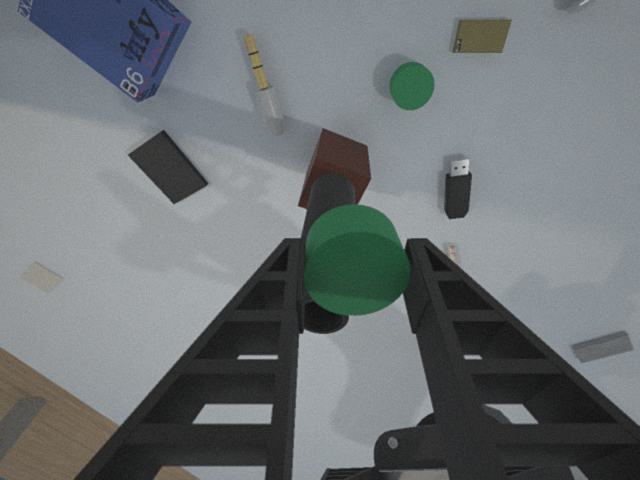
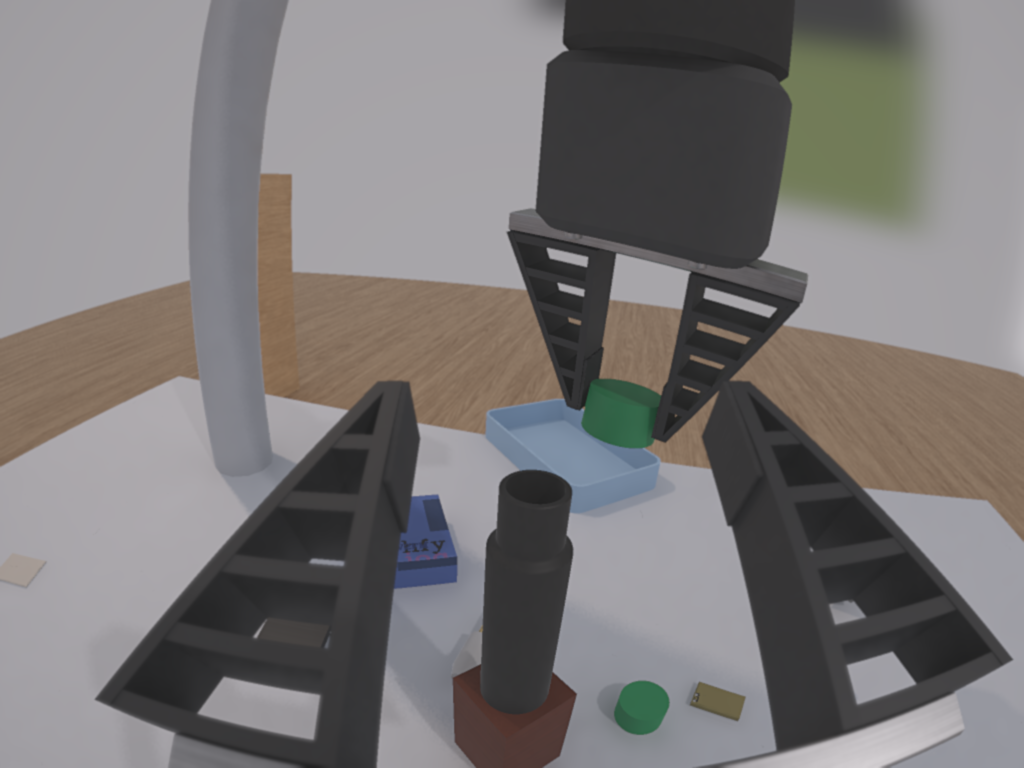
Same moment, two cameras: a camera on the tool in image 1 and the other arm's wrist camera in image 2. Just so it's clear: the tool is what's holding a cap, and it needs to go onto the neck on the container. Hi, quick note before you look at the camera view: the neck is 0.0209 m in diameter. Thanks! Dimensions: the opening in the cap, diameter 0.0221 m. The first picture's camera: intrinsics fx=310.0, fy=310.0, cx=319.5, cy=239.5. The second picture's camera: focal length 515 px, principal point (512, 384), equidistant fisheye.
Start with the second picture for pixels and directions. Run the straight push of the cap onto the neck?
No. Tilt the cap's tail end 6 degrees left and 3 degrees toward the camera, pivoting on its leading end. Shift the cap 22.4 mm left and 32.1 mm toward the camera. Then slide it straight on.
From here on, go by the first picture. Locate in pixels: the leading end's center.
(351, 245)
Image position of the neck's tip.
(320, 317)
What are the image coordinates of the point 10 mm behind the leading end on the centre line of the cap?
(355, 267)
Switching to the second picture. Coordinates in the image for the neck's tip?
(535, 487)
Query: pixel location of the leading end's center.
(617, 431)
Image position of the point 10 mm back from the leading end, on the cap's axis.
(625, 403)
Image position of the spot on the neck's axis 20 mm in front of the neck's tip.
(542, 423)
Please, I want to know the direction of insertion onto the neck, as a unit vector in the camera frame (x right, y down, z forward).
[-0.06, 0.93, 0.35]
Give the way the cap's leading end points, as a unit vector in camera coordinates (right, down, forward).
[-0.18, 0.93, 0.31]
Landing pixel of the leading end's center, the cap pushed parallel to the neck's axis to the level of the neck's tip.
(615, 446)
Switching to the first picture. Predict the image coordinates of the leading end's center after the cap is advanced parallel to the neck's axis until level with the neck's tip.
(351, 233)
